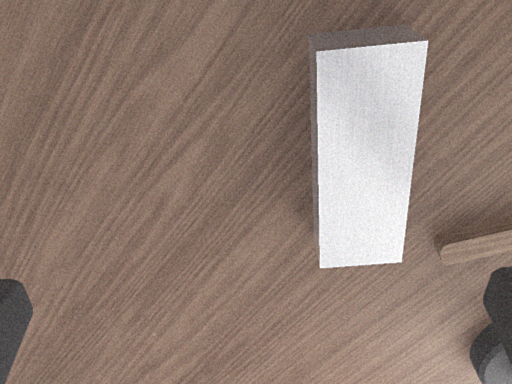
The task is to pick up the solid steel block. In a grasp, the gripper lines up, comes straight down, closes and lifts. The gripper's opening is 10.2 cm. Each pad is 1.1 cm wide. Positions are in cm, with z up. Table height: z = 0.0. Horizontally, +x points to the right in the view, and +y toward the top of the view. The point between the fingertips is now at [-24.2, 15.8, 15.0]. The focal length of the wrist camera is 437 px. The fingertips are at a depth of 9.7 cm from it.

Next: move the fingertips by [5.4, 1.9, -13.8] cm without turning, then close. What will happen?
It swings in the fingers, since they grip too far from its center of mass.
